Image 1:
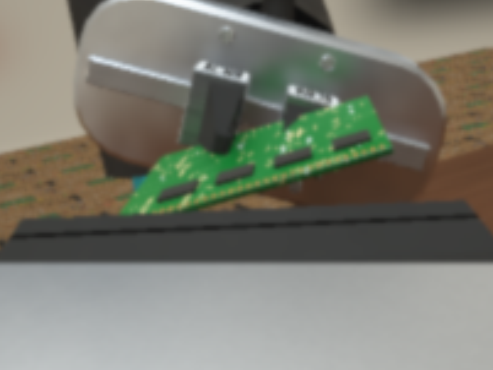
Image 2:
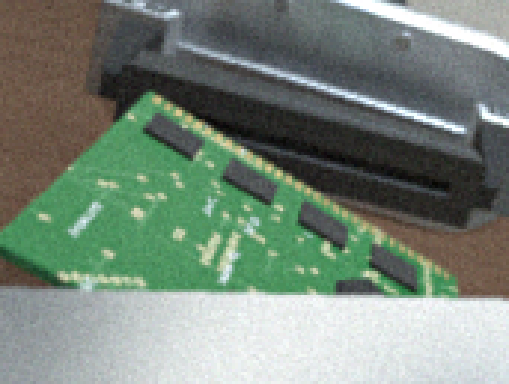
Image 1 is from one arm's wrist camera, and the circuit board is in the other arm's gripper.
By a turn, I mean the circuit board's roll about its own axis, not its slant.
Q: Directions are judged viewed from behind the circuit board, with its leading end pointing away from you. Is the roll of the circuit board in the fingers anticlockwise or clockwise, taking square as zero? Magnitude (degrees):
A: clockwise, 31°
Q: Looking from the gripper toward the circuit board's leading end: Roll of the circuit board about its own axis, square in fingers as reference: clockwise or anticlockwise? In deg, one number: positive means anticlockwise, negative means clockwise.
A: -31
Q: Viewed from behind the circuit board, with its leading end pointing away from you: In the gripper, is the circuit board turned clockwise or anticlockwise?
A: clockwise
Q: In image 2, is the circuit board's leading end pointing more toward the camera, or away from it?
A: away
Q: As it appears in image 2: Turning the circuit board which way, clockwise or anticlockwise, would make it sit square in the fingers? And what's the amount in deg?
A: anticlockwise, 31°
